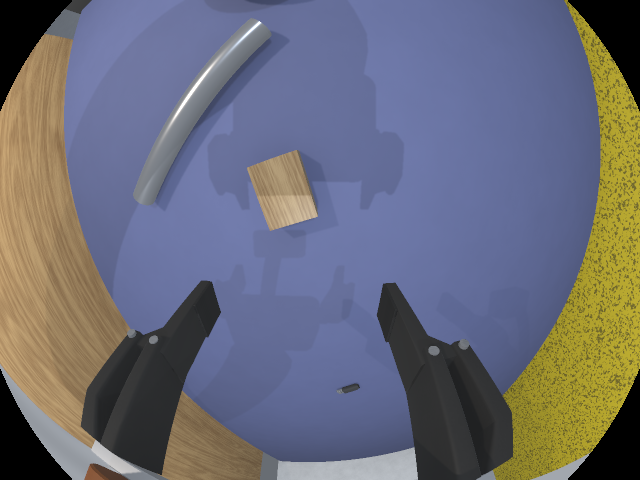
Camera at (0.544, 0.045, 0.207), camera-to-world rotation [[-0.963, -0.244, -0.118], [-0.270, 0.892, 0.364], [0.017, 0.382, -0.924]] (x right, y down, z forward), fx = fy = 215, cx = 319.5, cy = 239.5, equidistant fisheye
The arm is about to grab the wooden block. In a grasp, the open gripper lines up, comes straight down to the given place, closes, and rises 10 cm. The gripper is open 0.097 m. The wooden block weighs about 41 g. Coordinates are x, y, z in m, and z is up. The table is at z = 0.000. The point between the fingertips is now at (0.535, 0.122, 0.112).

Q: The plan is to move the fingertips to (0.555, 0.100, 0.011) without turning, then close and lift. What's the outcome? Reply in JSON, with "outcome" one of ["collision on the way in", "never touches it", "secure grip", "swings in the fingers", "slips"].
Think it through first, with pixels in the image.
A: Open fingertips: (241, 210) and (340, 210)
Their height above the table: 0.011 m
Way in: clear.
The fingers overlap it by 0.014 m from their tips.
Width at the pads: 0.051 m
Once gripped, the pads press on it about 10° from head-on.
Weight: about 41 g
Center of mass: (284, 189), 0.021 m horizontally from the middle of where it's gripped
The pads can hold that.
Answer: {"outcome": "secure grip"}

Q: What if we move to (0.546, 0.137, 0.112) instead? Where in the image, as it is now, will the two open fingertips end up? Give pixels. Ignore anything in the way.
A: (202, 309) and (353, 315)

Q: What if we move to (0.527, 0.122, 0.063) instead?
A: (250, 262) and (373, 263)

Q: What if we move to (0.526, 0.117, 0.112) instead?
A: (231, 296) and (396, 296)

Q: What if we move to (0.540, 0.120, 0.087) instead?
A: (223, 272) and (365, 274)
